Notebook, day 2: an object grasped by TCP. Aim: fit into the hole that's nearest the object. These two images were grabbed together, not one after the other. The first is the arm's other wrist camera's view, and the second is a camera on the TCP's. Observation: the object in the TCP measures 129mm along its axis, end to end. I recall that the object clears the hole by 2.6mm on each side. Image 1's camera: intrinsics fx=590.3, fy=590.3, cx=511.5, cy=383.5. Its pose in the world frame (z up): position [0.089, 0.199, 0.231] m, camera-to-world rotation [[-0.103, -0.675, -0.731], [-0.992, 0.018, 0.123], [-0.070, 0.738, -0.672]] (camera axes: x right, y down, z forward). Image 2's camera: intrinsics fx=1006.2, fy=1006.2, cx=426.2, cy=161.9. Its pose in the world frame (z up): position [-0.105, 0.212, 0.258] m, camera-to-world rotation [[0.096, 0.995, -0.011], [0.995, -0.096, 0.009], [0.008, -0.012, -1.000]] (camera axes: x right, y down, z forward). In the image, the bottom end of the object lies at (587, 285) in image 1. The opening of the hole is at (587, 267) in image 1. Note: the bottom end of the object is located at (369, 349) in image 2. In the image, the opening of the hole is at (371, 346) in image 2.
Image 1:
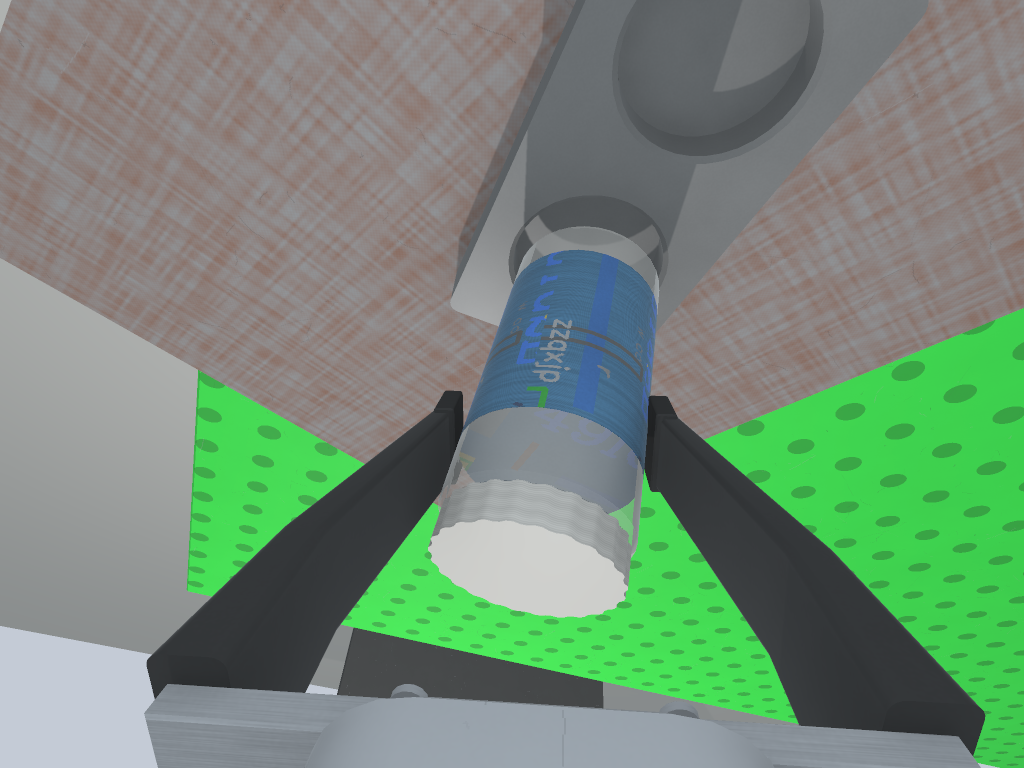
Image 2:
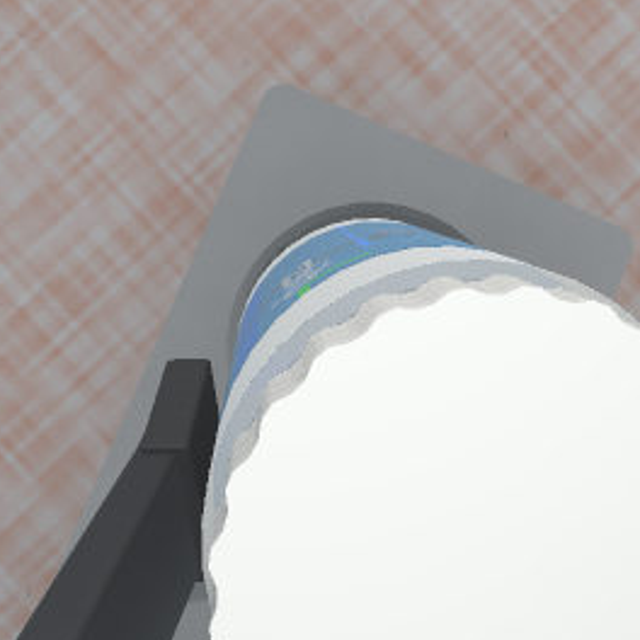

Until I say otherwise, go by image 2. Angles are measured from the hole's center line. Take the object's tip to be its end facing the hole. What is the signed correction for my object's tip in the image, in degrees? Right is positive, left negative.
8°
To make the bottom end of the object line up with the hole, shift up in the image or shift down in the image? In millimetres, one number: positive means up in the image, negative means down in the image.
-1.3
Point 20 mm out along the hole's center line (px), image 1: (588, 296)
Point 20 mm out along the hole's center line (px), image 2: (367, 362)
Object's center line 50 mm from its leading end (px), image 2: (397, 397)
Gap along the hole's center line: 10.7 mm
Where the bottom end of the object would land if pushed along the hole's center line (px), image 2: (371, 341)
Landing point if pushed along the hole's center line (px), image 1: (587, 269)
